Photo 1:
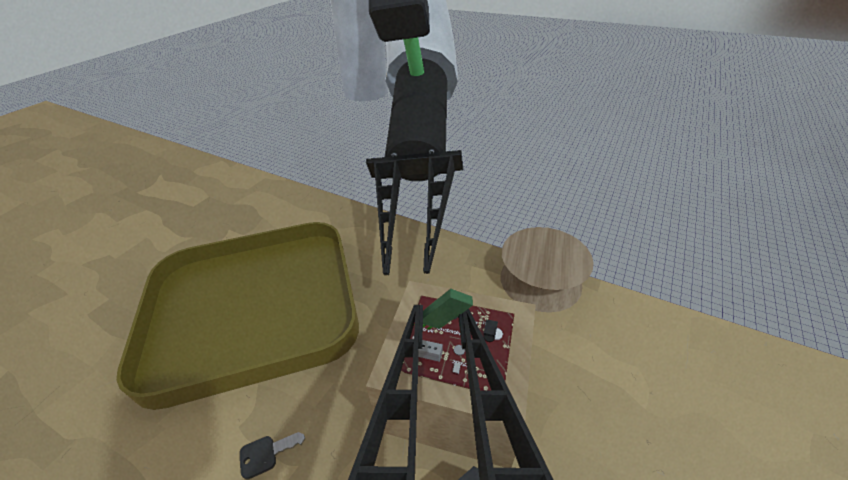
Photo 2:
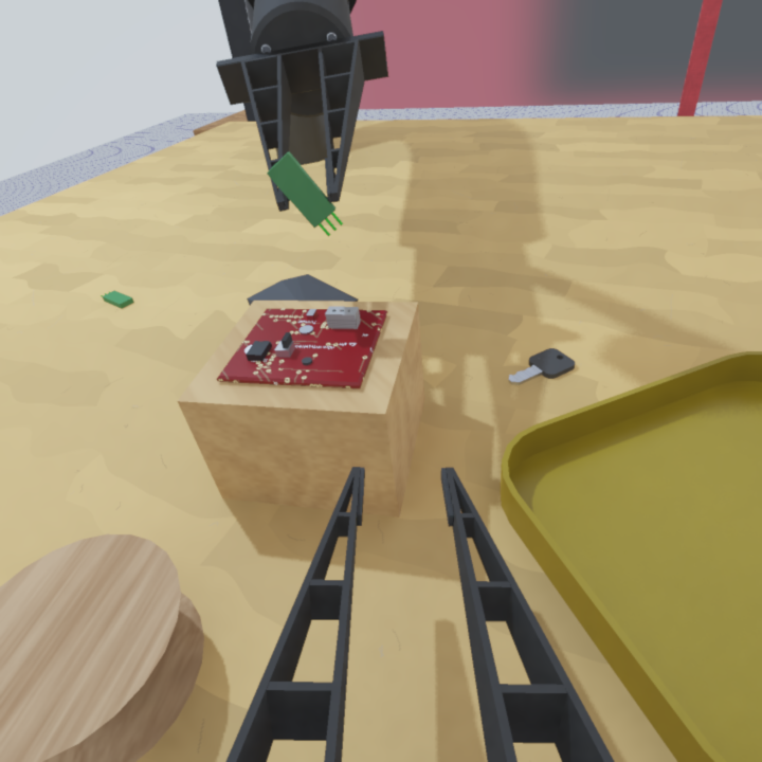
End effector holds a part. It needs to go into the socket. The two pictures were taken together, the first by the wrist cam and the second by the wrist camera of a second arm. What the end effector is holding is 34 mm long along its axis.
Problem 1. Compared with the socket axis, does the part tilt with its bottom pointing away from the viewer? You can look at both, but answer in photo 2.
no
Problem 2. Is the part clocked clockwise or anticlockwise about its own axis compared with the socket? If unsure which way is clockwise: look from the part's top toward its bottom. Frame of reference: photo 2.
anticlockwise
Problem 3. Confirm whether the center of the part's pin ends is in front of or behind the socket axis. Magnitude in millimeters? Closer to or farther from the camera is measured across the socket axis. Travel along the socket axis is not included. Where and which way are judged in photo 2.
behind, 9 mm
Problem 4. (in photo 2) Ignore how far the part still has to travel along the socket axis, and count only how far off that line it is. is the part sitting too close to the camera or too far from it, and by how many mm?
too far from the camera, 9 mm
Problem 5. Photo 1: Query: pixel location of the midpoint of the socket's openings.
(429, 346)
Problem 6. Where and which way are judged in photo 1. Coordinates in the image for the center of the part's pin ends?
(422, 326)
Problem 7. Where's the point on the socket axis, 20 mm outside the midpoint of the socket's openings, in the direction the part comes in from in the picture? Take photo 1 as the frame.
(428, 325)
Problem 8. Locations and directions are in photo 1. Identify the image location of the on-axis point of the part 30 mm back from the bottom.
(457, 300)
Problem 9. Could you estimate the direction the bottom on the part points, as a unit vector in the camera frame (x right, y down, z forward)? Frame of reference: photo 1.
[-0.51, 0.53, 0.68]
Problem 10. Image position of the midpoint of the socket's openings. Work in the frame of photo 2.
(341, 310)
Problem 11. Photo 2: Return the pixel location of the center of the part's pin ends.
(335, 230)
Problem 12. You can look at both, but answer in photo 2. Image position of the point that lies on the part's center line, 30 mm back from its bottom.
(284, 170)
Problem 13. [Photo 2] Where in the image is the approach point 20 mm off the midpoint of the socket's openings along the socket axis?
(334, 268)
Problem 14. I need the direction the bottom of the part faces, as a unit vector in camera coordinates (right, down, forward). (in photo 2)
[0.63, 0.67, 0.39]
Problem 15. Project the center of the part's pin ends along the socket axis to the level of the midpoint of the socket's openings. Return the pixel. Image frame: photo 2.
(347, 299)
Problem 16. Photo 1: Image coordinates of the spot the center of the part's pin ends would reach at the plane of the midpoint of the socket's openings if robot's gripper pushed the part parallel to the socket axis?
(424, 362)
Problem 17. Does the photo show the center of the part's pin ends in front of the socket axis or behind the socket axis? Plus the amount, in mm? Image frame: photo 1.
in front, 9 mm
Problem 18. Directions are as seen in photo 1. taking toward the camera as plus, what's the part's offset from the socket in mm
+9 mm
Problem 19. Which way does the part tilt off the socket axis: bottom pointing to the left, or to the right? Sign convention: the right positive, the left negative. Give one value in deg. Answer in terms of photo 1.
-32.2
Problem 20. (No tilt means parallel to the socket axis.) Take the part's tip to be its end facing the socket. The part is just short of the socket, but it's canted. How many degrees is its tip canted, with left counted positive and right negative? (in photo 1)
+32.2°
